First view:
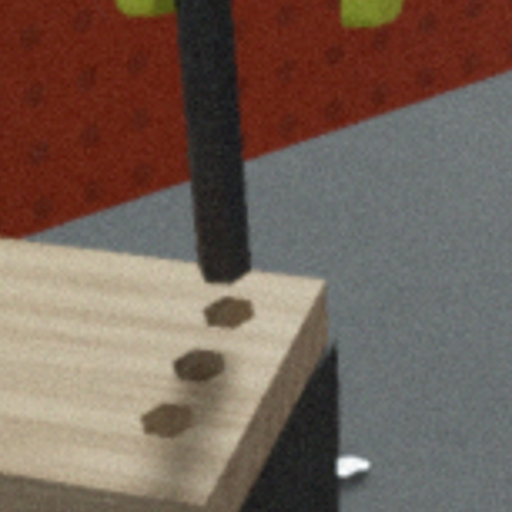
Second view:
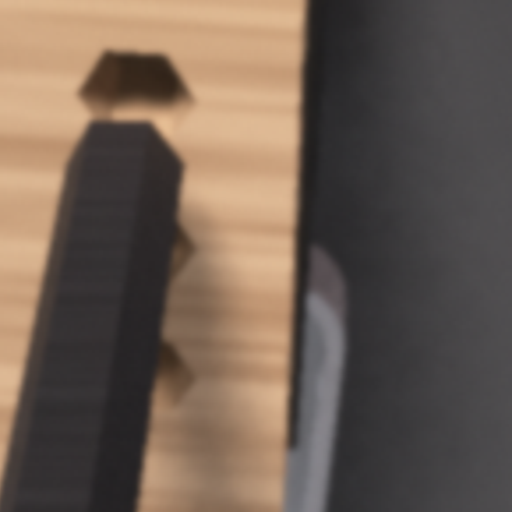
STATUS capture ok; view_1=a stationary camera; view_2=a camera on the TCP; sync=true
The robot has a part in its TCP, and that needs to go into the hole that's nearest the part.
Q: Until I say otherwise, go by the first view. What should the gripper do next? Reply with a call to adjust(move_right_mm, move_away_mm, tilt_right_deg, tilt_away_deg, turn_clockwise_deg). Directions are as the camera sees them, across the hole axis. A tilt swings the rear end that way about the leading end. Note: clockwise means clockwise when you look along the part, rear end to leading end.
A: adjust(0.1, 0.2, -1, 0, 5)
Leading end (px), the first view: [224, 272]
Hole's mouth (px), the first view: [229, 312]
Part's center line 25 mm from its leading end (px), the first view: [214, 143]
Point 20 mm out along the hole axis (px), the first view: [220, 213]
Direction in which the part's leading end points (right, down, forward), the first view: [0.14, 0.68, 0.72]
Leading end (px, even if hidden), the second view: [126, 159]
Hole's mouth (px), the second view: [136, 97]
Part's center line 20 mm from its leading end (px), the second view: [99, 318]
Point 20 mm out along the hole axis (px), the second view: [110, 246]
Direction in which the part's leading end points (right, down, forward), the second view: [-0.01, -0.72, 0.69]
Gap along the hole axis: 8.4 mm
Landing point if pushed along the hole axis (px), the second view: [137, 99]
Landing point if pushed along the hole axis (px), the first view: [228, 313]
